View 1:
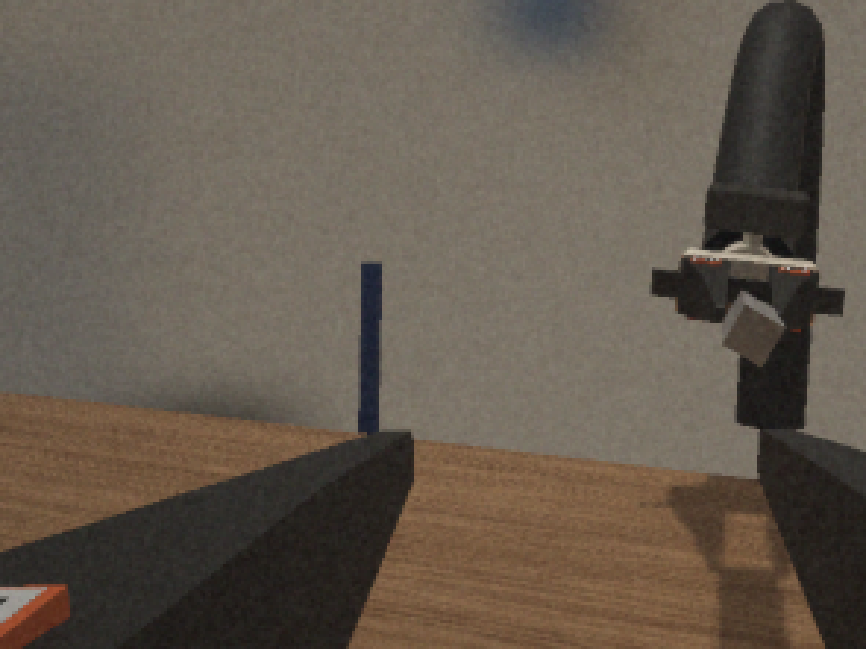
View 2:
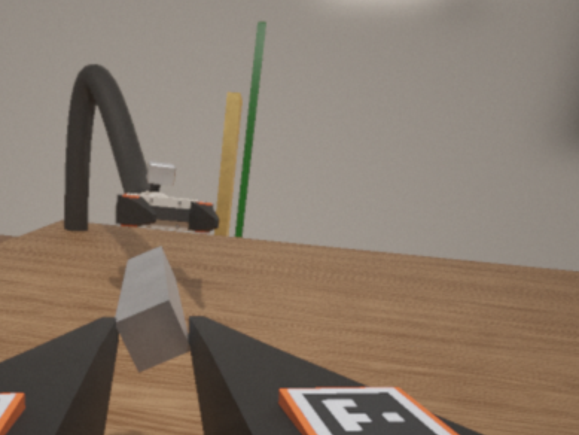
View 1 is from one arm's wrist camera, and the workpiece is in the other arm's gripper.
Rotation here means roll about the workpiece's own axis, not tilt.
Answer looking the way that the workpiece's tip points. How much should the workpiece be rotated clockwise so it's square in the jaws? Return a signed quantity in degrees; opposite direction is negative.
23
